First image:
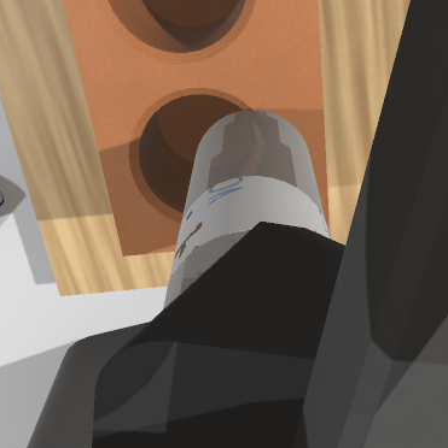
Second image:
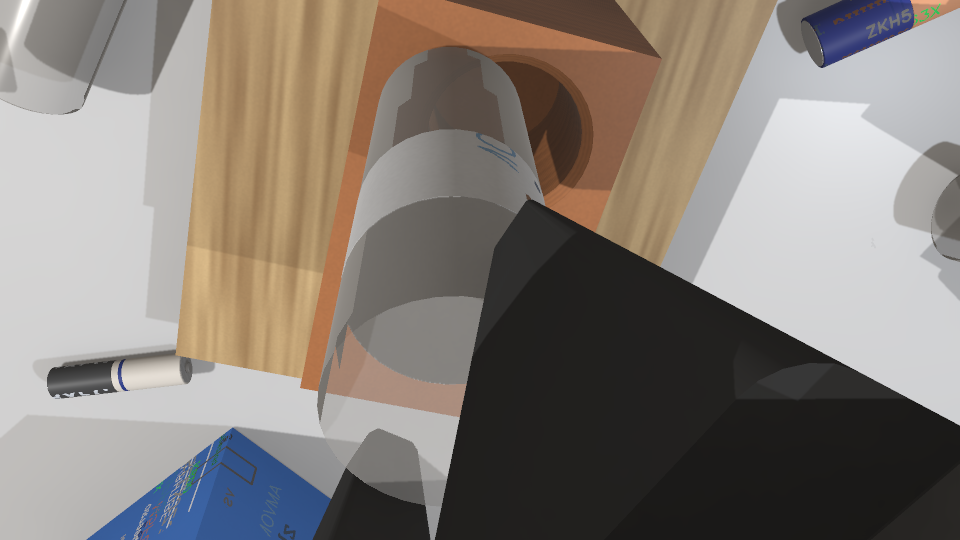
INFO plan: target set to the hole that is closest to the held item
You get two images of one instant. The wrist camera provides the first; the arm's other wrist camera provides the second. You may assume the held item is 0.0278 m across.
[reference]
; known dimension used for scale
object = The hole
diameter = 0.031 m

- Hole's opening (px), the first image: (202, 161)
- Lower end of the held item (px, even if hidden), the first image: (253, 166)
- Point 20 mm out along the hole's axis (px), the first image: (196, 193)
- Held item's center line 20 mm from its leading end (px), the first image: (253, 198)
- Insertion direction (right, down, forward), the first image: [-0.04, -0.51, 0.86]
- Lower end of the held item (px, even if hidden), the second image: (449, 116)
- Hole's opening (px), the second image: (505, 141)
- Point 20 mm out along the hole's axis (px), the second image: (512, 184)
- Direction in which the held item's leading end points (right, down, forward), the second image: [-0.04, -0.51, 0.86]
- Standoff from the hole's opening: 0.2 mm
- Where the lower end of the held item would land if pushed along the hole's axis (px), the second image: (449, 116)
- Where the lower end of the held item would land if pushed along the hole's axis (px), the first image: (253, 165)
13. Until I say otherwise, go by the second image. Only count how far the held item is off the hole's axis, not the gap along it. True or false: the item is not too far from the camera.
True
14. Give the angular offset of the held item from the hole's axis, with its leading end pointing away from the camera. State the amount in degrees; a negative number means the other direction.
0.0
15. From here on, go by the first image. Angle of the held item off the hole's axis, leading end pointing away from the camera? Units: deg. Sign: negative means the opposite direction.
0.0
